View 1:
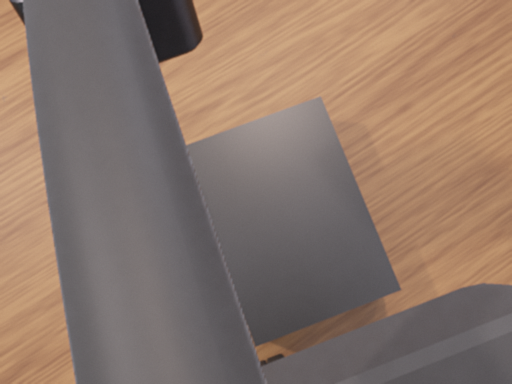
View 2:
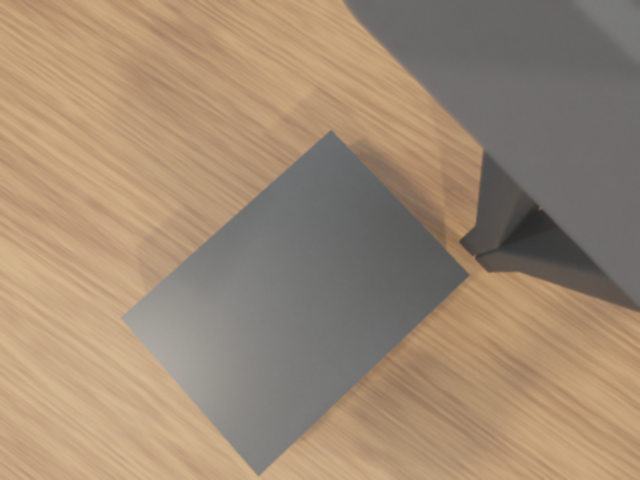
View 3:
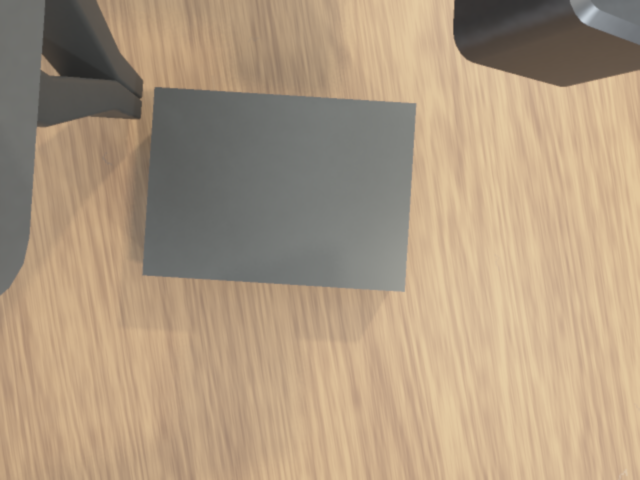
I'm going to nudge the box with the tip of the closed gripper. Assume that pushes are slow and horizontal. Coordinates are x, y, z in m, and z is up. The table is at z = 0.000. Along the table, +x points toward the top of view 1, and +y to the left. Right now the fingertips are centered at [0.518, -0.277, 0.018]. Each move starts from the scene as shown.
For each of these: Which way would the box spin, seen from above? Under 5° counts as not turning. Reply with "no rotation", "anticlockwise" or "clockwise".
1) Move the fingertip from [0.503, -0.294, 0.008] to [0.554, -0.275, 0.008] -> clockwise
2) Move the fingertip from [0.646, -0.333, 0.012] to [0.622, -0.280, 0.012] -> anticlockwise
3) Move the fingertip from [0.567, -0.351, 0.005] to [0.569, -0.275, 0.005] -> clockwise
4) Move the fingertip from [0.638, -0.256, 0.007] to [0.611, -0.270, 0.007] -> no rotation
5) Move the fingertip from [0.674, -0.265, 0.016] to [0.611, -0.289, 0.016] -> clockwise
